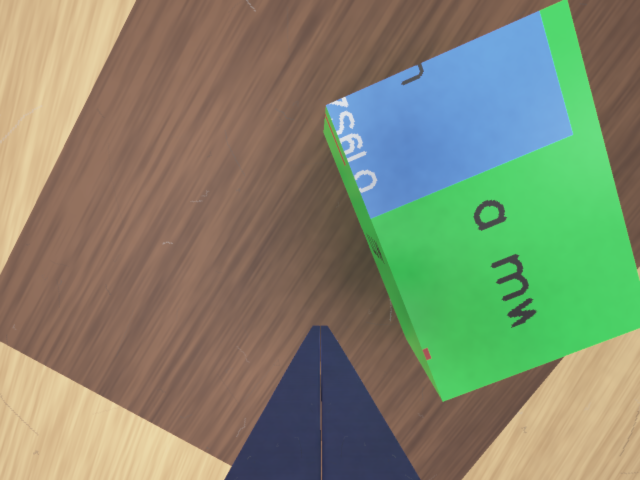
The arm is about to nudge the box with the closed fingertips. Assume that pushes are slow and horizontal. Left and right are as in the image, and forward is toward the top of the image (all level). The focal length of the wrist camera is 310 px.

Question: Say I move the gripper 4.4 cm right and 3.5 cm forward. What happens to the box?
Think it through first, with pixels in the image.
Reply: The push goes from (320, 338) to (457, 236).
In the image, it goes mostly right.
The center of mass is at (464, 215). Projected to the push's height, it's at (484, 218).
The push's line passes through the center of mass.
Pushing right, through the center of mass, slides it with almost no turn.
Answer: It slides along with almost no turn.

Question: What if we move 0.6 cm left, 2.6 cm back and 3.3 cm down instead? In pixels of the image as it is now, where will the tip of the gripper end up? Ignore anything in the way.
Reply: (305, 356)

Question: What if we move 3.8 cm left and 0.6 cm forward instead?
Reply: (206, 321)
